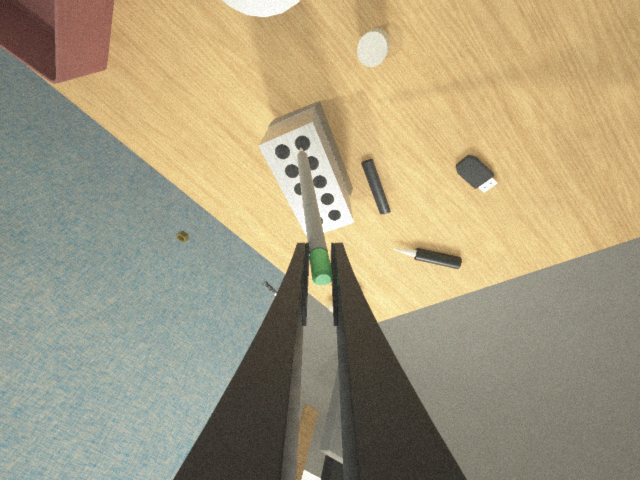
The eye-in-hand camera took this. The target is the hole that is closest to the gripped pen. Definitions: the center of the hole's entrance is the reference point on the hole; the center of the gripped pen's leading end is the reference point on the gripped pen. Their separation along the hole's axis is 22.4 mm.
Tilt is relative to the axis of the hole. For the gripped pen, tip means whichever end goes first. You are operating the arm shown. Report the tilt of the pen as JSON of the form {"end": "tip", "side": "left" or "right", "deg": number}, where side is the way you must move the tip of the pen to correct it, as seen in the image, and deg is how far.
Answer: {"end": "tip", "side": "right", "deg": 6.6}
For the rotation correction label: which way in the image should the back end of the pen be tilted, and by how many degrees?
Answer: Left, 6.6°
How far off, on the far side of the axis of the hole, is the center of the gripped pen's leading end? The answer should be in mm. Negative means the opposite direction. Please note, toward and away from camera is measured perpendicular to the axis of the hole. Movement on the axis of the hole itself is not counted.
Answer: -3.5
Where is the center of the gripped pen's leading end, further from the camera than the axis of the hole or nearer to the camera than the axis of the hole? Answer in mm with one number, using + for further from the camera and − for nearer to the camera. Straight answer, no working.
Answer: -3.5
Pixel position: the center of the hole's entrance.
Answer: [302, 143]
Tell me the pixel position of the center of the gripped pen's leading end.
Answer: [300, 148]
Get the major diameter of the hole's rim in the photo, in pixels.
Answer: 16 px
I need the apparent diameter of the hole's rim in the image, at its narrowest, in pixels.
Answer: 15 px
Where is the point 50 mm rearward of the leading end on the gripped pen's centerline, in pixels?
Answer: [305, 176]
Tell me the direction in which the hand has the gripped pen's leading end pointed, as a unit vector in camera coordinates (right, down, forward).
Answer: [-0.11, -0.58, 0.81]
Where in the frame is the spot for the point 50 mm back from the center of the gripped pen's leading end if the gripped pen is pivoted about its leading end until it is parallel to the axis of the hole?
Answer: [295, 176]
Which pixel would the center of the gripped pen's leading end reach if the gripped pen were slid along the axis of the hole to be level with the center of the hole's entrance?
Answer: [302, 138]
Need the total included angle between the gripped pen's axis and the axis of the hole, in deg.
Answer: 6.7°
